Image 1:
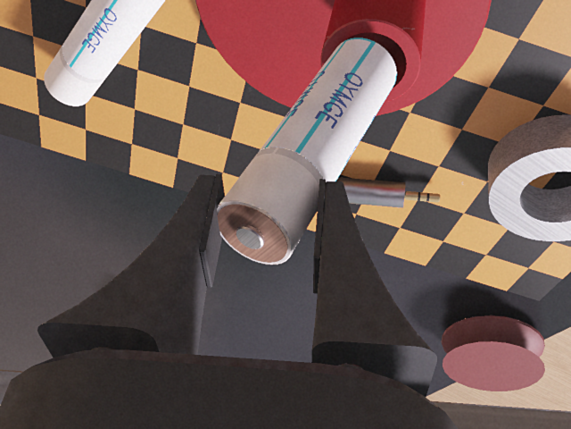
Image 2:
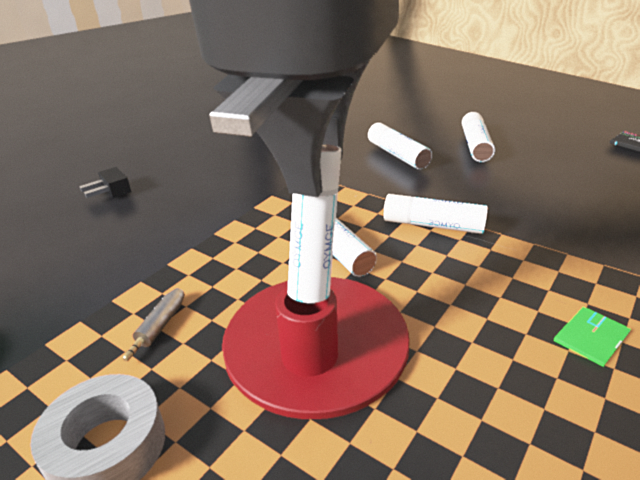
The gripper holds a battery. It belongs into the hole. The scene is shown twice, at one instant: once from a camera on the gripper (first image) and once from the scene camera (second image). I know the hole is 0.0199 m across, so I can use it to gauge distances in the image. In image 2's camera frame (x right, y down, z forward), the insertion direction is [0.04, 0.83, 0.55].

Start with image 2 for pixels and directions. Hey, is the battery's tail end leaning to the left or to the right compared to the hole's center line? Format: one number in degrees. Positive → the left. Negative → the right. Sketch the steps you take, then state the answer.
Leading end at [308, 293]
30 mm back along its center line: [313, 229]
If it were straight, that would be at [305, 237]
The difference has a component of 8.6 px to the right
At about 2.41 px/mm, that's 8.6 / 2.41 = 3.6 mm
Its tail end leans asin(3.6 / 30) = 7° that way, so its leading end points to the left
Final answer: -7
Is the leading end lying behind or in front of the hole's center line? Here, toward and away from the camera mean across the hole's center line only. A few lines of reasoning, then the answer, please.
Image 2: leading end at [308, 293], hole at [306, 300]
Image 1: leading end at [364, 68], hole at [369, 64]
Let g be the gap along the axis, d the offset away from image 2's camera, and s the offset to the right in image 2
s ≈ 1.4 mm
In image 2 it looks 2.8 mm out along the axis: 0.75 g + 0.66 d = 2.8
In image 1 it looks -1.3 mm across the axis (right is positive): -0.88 d - 0.47 s = -1.3
Solving: g = 3.1 mm, d = 0.7 mm
Final answer: Behind
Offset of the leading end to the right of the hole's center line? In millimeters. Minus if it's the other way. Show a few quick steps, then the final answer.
Leading end at [308, 293], hole at [306, 300]
Gap along the axis ≈ 3.2 mm
Pushed straight in, it lands at [309, 298]
Its miss has a component of 3.1 px to the right
Scale that way ≈ 2.25 px/mm
Offset = 3.1 / 2.25 = 1.4 mm
Final answer: 1.4
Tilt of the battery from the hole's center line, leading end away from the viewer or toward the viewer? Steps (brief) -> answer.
If it were straight, the battery would be seen about 50° from end-on
It's seen about 63° from end-on
Its tail end leans 63 - 50 = 13° away from the viewer, so its leading end points toward the viewer
Final answer: Toward
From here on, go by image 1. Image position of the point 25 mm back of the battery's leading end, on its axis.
[327, 122]
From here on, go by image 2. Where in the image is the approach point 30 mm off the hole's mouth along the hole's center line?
[302, 244]
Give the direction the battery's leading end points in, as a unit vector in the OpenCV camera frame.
[-0.07, 0.94, 0.34]
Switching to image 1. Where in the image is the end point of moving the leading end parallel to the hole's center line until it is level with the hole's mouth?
[365, 61]
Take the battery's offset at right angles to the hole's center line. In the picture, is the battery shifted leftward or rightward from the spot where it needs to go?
It's shifted leftward.
